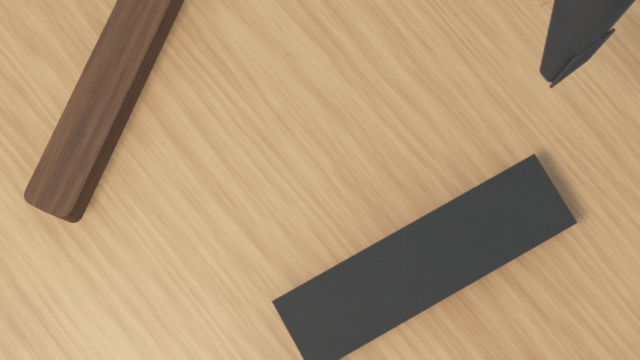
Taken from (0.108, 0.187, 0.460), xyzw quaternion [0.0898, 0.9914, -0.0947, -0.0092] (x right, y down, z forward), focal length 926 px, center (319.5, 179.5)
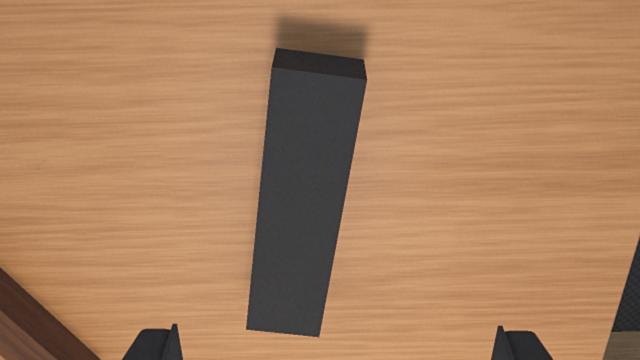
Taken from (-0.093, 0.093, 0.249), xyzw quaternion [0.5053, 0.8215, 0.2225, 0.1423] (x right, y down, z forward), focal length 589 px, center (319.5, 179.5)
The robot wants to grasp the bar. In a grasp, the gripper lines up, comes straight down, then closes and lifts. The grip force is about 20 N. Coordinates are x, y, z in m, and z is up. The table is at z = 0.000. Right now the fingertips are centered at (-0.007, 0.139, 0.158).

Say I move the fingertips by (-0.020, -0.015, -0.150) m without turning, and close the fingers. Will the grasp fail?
Yes.
